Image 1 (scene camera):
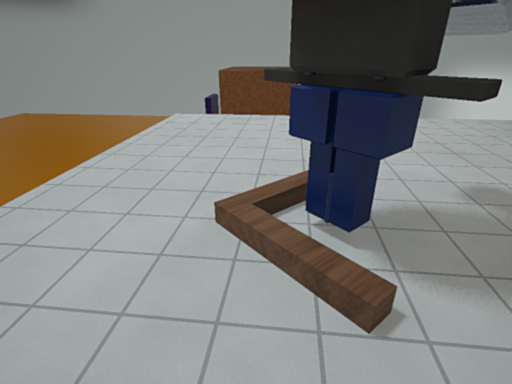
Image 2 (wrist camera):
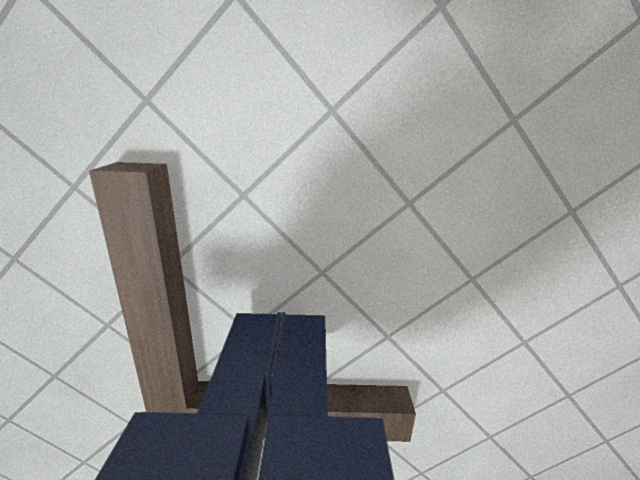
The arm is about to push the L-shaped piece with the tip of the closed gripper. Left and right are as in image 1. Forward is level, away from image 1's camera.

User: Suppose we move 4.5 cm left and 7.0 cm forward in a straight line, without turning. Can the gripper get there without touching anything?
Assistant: No
